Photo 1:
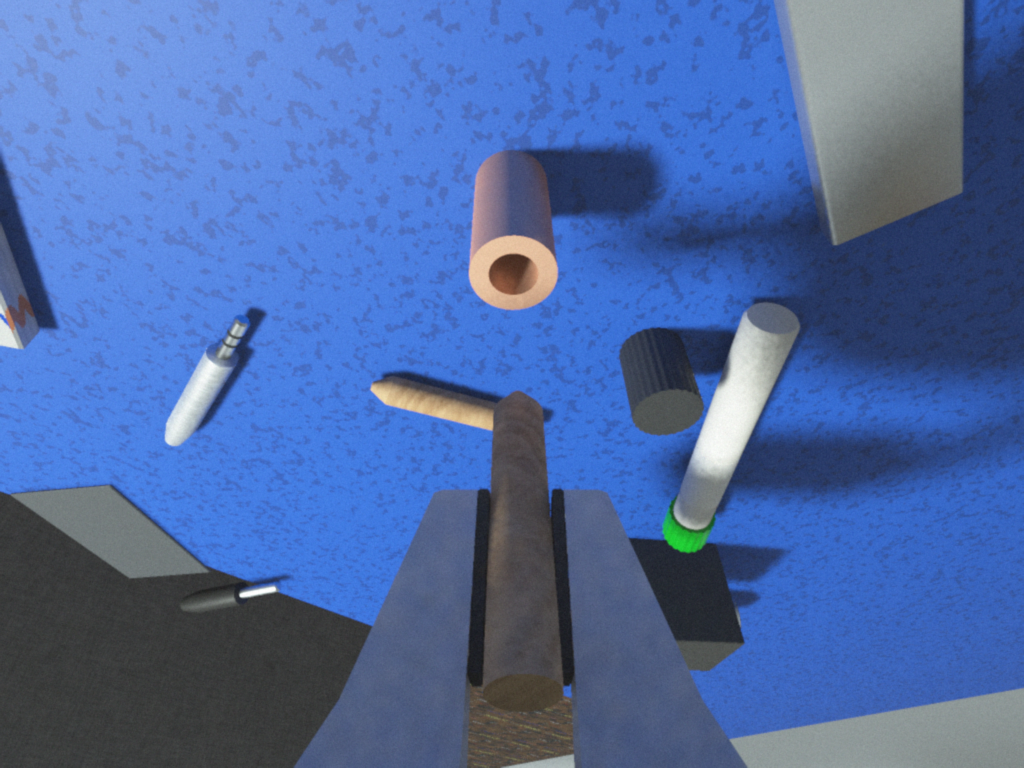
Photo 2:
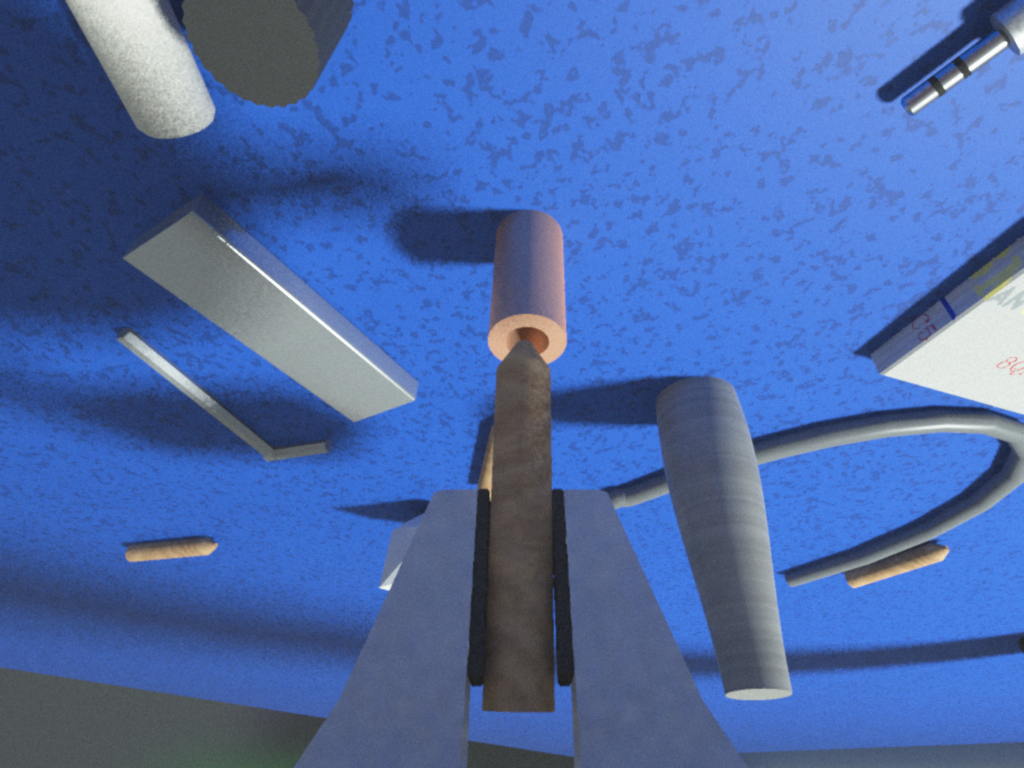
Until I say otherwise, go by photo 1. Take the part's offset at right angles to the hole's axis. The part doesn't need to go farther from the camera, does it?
No, it doesn't.
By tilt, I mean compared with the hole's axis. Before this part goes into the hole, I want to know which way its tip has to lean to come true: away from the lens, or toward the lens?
Toward the lens
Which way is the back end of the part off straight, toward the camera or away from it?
Toward the camera, by 9.5°.
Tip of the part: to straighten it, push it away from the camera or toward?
Toward
